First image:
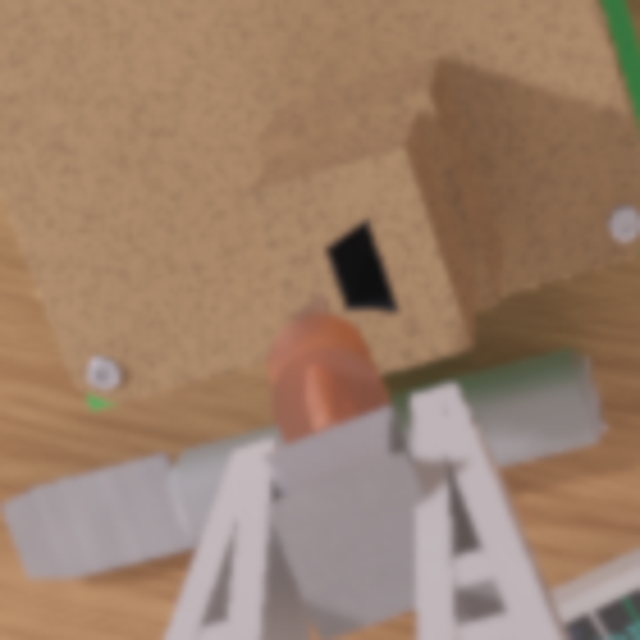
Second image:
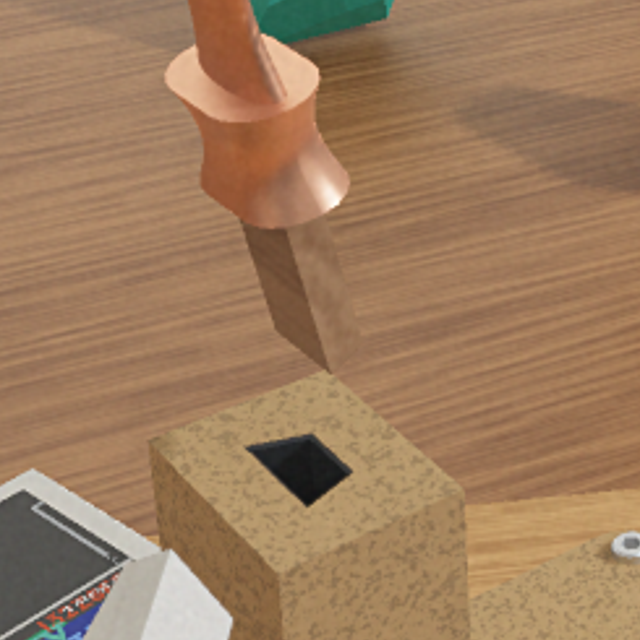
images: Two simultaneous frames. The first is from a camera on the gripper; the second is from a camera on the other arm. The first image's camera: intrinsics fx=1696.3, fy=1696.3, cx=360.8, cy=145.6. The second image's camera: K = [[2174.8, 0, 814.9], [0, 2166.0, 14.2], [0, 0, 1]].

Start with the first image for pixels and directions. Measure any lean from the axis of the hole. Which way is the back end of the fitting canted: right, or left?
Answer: It's canted right.

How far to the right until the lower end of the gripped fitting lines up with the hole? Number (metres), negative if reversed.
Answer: +0.0017

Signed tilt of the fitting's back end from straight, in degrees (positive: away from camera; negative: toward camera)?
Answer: -7°

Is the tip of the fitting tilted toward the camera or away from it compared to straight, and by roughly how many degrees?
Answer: Away from the camera, 7°

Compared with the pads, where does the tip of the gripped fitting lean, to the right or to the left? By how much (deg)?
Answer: left, 14°

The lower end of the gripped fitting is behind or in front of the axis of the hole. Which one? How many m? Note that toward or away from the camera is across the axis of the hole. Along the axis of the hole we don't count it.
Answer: behind, 0.0052 m

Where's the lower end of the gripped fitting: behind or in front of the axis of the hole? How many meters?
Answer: behind, 0.0052 m
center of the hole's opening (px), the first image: (359, 272)
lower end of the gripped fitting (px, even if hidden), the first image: (319, 337)
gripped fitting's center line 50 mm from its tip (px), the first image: (356, 515)
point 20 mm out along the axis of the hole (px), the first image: (338, 330)
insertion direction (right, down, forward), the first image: [0.10, -0.23, 0.97]
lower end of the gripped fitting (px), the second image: (324, 342)
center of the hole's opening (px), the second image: (304, 464)
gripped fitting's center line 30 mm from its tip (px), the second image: (241, 74)
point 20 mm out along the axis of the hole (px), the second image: (289, 279)
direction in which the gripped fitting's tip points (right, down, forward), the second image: [0.12, 0.84, 0.53]
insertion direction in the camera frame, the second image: [-0.03, 0.91, 0.42]
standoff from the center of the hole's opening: 0.0100 m
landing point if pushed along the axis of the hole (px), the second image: (330, 430)
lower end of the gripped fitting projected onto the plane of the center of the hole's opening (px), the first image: (330, 307)

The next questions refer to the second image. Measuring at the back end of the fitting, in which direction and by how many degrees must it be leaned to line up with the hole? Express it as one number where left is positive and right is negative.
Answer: -10°
